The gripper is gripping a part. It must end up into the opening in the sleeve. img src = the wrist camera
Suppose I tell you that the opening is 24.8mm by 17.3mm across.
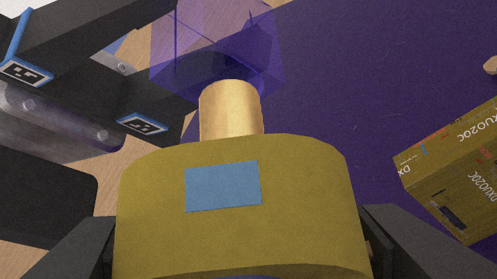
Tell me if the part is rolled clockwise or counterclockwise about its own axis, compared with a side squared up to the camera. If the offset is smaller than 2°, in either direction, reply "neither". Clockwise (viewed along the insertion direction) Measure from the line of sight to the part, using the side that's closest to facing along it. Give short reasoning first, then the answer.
Across its tip, its midline runs from [203, 110] to [258, 102]
Square to the camera, that would run from [202, 109] to [259, 104]
So it's rolled about 5° counterclockwise
Final answer: Counterclockwise
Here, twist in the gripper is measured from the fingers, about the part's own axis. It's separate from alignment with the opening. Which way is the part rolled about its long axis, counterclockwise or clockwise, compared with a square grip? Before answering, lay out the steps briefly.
Across its tip, its midline runs from [203, 110] to [258, 102]
Square in the fingers, that would run from [202, 107] to [259, 105]
So it's rolled about 9° counterclockwise
Final answer: Counterclockwise
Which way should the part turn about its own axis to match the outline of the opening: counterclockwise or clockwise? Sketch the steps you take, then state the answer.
Across its tip, its midline runs from [203, 110] to [258, 102]
Matched to the opening, that would run from [212, 119] to [251, 92]
So it's rolled about 38° clockwise
Final answer: Counterclockwise
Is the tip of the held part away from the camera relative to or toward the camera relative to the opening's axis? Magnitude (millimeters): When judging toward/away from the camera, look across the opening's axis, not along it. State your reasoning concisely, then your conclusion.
Tip at [230, 106], opening at [218, 82]
Gap along the axis ≈ 12.9 mm
Pushed straight in, it lands at [227, 66]
Its miss has a component of 14.9 px toward the camera
Scale that way ≈ 2.51 px/mm
Offset = 14.9 / 2.51 = 5.9 mm
Final answer: Toward, 5.9 mm
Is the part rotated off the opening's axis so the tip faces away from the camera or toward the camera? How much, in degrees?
0°
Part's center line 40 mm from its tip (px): [244, 272]
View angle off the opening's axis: 50°
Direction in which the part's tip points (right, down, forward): [-0.04, -0.79, 0.61]
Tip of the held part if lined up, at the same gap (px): [220, 121]
